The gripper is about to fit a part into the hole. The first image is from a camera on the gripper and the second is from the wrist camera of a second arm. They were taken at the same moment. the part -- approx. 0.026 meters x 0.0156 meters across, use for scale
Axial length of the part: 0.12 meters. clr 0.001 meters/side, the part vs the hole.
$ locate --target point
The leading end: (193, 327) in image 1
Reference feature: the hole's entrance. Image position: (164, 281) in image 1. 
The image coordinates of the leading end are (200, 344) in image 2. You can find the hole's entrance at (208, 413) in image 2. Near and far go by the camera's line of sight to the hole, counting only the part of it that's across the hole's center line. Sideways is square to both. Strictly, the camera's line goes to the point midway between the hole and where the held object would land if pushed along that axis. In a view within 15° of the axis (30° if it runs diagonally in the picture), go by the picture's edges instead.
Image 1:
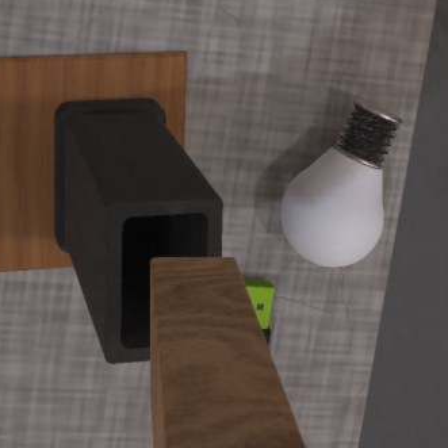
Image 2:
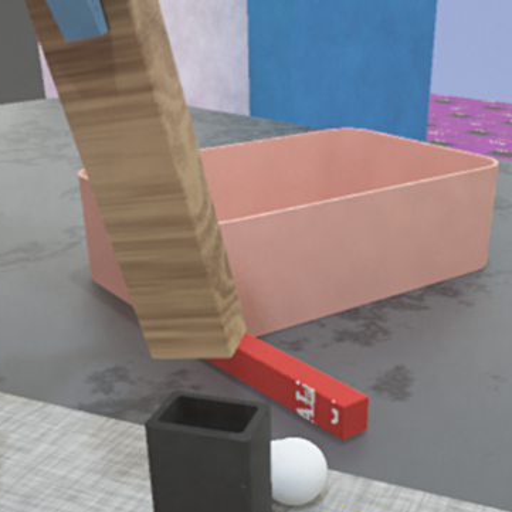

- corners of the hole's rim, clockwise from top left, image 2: (178, 395), (260, 406), (242, 434), (156, 421)
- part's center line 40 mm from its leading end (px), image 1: (210, 418)

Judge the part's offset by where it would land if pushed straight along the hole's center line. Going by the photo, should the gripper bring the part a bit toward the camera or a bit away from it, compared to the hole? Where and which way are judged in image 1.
A bit away from the camera, 1.4 mm.

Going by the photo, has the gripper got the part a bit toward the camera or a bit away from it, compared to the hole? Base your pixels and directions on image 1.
A bit toward the camera, 1.4 mm.
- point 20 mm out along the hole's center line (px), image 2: (205, 355)
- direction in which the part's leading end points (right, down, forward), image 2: [0.21, 0.78, 0.59]
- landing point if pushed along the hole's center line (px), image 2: (204, 413)

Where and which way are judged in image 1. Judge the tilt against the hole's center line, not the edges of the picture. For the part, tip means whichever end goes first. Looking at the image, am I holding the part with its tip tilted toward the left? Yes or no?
No

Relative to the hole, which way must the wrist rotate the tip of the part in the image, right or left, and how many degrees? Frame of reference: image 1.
Left, 6 degrees
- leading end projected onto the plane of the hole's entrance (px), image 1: (164, 273)
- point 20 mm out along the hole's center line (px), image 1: (188, 327)
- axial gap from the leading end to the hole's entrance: 23.5 mm

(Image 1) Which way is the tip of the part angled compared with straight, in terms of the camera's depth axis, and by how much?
Away from the camera, 13°

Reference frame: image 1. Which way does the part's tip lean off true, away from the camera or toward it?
Away
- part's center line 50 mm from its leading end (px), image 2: (151, 187)
